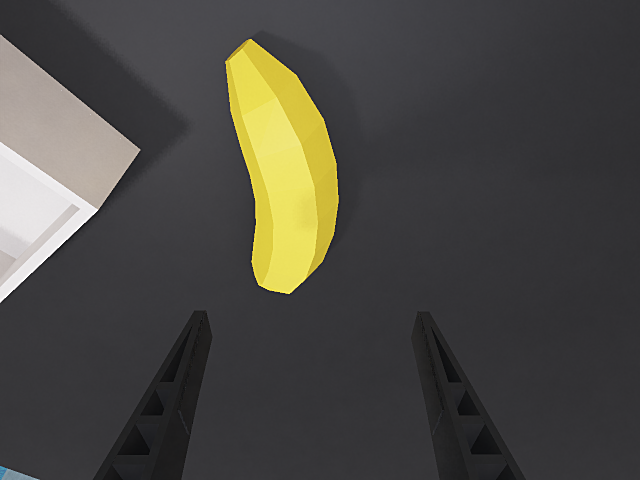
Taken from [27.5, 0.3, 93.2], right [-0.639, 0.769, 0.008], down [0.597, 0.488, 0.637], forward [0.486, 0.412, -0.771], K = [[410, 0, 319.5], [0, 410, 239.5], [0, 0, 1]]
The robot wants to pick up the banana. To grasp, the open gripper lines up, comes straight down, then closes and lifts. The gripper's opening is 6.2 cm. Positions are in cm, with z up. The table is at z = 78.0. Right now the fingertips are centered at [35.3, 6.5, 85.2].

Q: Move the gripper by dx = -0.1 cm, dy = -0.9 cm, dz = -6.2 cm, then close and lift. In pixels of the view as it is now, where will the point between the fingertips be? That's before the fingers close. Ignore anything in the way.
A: [297, 193]

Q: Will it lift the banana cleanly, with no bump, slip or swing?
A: Yes

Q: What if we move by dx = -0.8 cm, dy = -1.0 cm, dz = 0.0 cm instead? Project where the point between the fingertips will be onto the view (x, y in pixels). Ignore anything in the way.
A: [301, 296]
